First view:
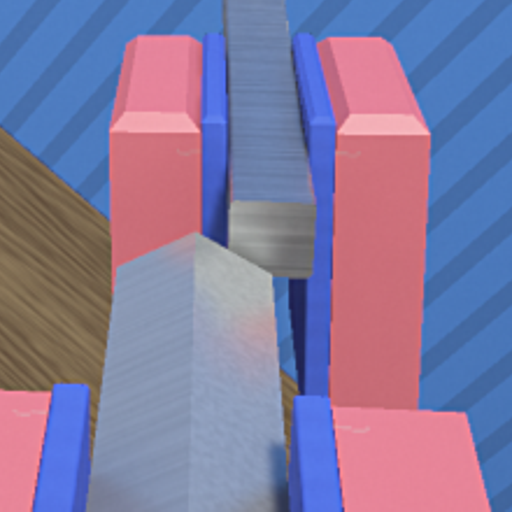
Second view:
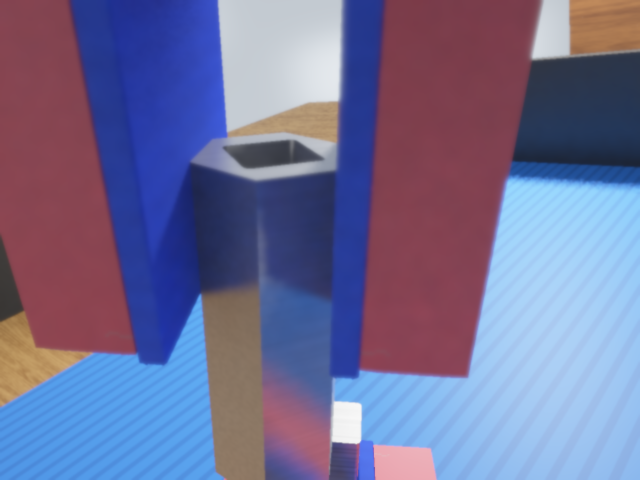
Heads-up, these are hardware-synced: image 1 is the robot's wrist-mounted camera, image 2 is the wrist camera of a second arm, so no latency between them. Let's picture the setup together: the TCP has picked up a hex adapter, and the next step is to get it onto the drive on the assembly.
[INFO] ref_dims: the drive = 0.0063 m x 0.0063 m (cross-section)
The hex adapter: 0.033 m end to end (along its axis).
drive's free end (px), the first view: (271, 239)
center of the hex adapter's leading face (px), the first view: (192, 306)
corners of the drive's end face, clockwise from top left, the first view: (230, 200), (316, 203), (312, 278), (227, 274)
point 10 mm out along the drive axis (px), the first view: (278, 319)
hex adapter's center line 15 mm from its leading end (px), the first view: (189, 441)
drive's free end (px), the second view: (333, 420)
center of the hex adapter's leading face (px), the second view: (276, 453)
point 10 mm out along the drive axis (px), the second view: (336, 350)
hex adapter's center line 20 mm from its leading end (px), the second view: (274, 292)
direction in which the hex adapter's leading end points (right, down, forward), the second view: [-0.02, 0.90, 0.43]
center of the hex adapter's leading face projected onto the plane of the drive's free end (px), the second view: (276, 456)
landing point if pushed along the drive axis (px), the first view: (192, 304)

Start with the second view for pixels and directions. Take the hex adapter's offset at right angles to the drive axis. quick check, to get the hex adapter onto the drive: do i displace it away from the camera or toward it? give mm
away from the camera, 5 mm

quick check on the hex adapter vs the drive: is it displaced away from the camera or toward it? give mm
toward the camera, 5 mm

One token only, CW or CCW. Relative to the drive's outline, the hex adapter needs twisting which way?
CW

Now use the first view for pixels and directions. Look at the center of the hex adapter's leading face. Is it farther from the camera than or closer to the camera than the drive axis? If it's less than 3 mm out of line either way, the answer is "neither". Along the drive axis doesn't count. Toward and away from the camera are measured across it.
farther

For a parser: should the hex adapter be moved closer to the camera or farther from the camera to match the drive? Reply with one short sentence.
It should be moved closer to the camera.
